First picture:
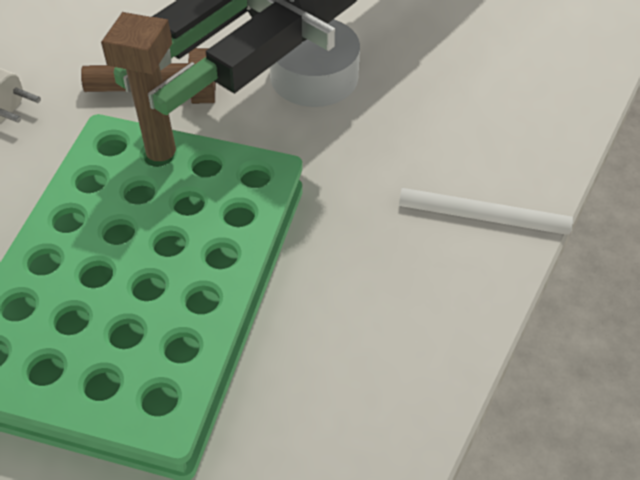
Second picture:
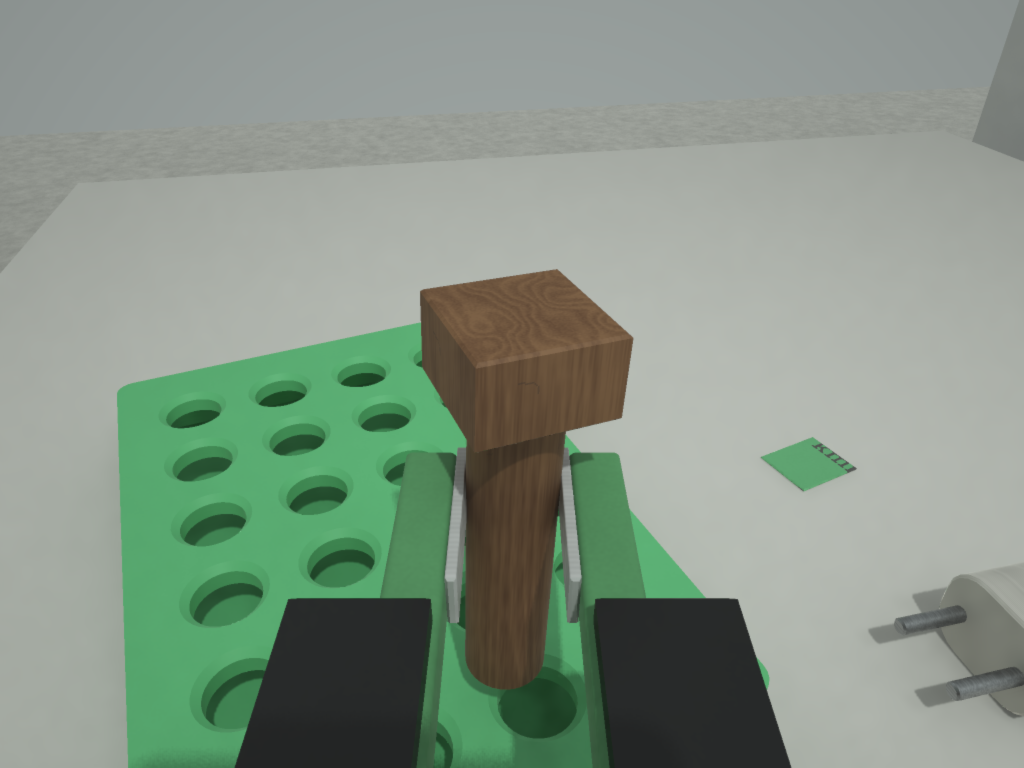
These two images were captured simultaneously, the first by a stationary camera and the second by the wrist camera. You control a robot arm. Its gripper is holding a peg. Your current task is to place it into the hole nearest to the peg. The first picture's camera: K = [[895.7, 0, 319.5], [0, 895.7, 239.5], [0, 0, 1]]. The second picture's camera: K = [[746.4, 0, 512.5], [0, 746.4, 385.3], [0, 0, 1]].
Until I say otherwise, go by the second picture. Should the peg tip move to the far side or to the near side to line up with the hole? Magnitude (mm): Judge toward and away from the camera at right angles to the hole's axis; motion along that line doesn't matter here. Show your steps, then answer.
The second picture: tip at (504, 654), hole at (537, 695)
The first picture: tip at (160, 150), hole at (158, 153)
Let g be the gap along the axis, d the offset away from the second picture's camera, and s the offset to the right in the second picture
s ≈ -7.1 mm
In the second picture it looks 7.6 mm out along the axis: 0.56 g + 0.83 d + 0.03 s = 7.6
In the first picture it looks 1.2 mm out along the axis: 0.7 g - 0.41 d + 0.59 s = 1.2
Solving: g = 9.5 mm, d = 3.0 mm
So: 3.0 mm to the near side
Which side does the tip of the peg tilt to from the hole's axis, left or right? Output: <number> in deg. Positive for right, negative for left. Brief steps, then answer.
Tip at (504, 654)
50 mm back along its center line: (513, 471)
If it were straight, that would be at (502, 471)
The difference has a component of 11.1 px right
At about 5.76 px/mm, that's 11.1 / 5.76 = 1.9 mm
Its rear end leans asin(1.9 / 50) = 2° that way, so its tip points left
So: -2
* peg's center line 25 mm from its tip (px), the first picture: (153, 116)
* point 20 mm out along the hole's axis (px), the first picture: (153, 127)
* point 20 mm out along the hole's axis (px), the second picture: (539, 634)
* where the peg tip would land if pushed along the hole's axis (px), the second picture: (504, 682)
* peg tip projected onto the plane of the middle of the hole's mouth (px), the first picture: (163, 162)
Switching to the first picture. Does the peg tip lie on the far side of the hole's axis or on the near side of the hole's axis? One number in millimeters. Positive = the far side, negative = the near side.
-7.5
